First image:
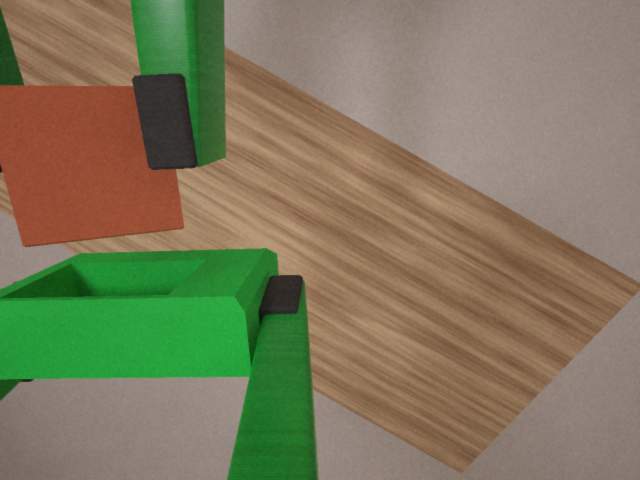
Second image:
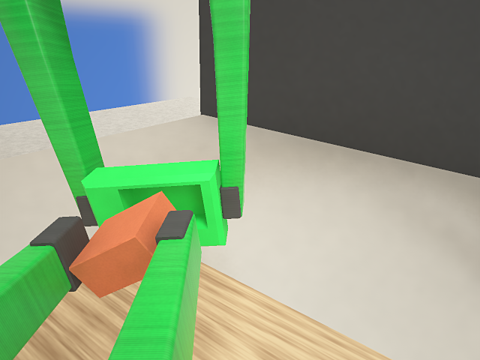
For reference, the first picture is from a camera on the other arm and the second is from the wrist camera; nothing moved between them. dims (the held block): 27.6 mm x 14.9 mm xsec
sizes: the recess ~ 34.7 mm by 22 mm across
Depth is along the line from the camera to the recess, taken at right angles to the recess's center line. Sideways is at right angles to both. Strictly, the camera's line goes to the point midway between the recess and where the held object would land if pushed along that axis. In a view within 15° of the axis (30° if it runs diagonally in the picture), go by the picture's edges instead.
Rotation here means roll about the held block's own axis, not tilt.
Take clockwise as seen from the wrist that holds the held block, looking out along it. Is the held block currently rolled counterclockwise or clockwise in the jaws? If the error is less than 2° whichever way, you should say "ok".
Counterclockwise
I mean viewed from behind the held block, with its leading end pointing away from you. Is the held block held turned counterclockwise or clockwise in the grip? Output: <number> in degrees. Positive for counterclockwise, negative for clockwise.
24
